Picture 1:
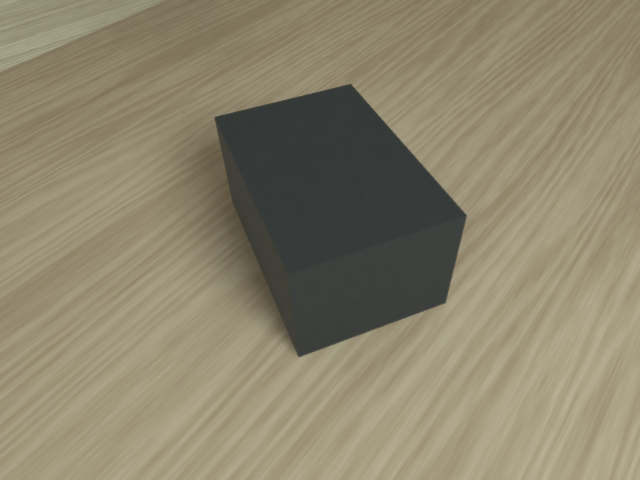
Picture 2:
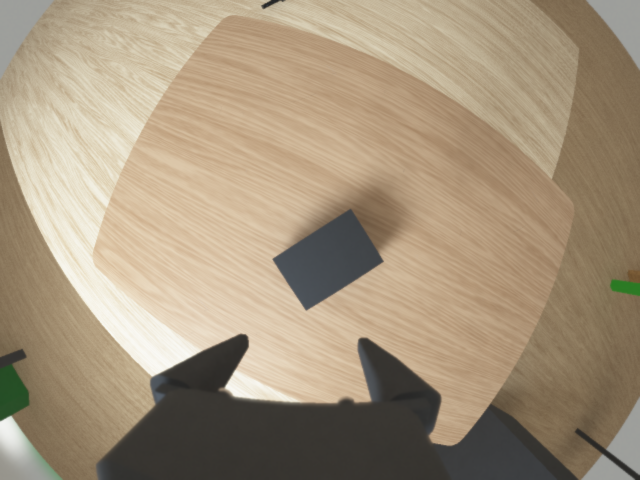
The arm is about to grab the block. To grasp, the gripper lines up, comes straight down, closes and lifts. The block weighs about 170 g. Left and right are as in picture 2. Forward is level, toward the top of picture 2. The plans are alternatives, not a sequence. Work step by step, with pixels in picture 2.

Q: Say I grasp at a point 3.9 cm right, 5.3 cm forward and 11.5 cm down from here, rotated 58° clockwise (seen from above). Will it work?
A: Open fingertips: [335, 216] and [367, 269]
Their height above the table: 1.5 cm
Way in: clear.
The fingers overlap it by 2.7 cm from their tips.
Width at the pads: 5.4 cm
Once gripped, the pads press on it head-on.
Weight: about 170 g
Center of mass: [327, 258], 2.7 cm horizontally from the middle of where it's gripped
The pads can hold that.
Answer: Yes.

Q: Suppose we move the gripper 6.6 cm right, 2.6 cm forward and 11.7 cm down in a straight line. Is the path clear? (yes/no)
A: Path of the gripper's tip: [302, 344] to [379, 269]
Height above the table: 13.1 cm to 1.4 cm
After 10.6 cm, a finger hits the block at [334, 283].
Answer: no

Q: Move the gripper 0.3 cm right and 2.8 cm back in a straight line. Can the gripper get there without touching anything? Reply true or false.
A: Path of the gripper's tip: [302, 344] to [308, 387]
Height above the table: 13.1 cm to 13.1 cm
Nothing is in the way.
Answer: true
